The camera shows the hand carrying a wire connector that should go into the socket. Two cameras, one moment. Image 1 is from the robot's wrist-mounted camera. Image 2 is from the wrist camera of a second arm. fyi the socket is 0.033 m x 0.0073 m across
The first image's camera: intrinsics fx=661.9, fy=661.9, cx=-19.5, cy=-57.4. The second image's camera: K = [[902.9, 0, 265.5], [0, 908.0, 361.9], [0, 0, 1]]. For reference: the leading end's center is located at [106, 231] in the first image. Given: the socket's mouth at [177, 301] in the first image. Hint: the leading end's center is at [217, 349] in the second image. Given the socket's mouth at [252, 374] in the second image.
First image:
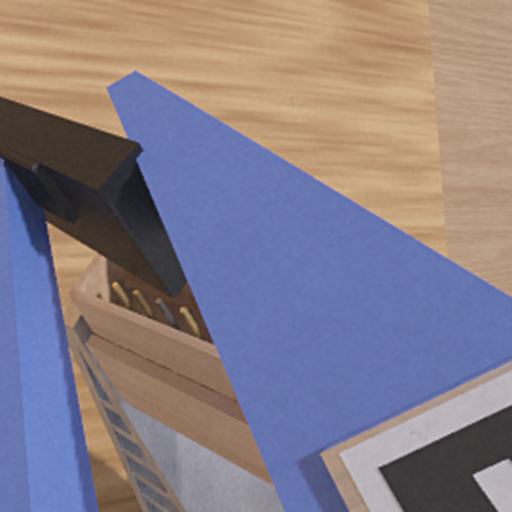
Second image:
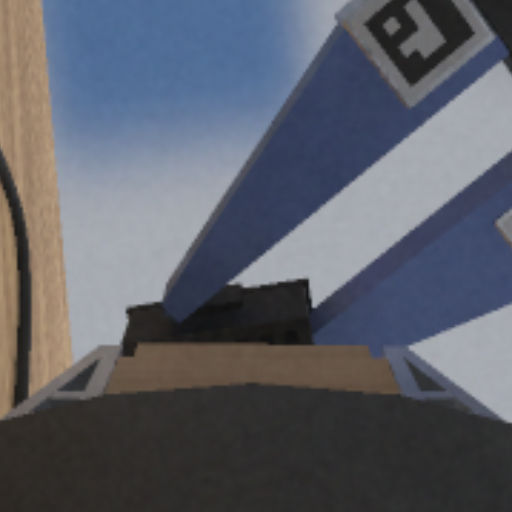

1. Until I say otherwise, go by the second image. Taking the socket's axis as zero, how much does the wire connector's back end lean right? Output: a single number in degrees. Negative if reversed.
0

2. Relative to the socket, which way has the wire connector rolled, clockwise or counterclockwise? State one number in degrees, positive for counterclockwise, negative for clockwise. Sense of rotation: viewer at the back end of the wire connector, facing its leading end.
-10

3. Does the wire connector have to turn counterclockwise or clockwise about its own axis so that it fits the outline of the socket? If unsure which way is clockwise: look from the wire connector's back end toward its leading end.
Counterclockwise

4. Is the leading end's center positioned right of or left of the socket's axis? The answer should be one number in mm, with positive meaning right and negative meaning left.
-6

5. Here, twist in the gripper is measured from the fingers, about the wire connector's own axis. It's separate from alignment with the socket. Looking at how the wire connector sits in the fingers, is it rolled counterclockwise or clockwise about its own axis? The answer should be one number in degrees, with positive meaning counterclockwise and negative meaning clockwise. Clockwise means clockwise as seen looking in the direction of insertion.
31

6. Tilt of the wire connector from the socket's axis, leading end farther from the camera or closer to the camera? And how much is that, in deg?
Farther, 3°

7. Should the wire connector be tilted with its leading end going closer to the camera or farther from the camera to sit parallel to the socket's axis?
Closer
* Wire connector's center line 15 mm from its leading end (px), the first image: [50, 151]
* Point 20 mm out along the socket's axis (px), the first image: [106, 188]
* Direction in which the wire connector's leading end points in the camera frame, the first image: [0.55, 0.81, 0.23]
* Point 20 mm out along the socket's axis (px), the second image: [252, 331]
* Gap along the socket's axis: 11 mm
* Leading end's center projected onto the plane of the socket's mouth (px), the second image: [214, 373]
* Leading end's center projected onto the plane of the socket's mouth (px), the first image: [143, 289]

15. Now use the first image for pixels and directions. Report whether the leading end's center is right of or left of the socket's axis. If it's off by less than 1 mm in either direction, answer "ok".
Left

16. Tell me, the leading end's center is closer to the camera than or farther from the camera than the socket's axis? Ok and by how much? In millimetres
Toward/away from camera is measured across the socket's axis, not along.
Farther, 5 mm

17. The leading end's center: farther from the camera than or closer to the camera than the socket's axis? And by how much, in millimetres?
Farther, 5 mm
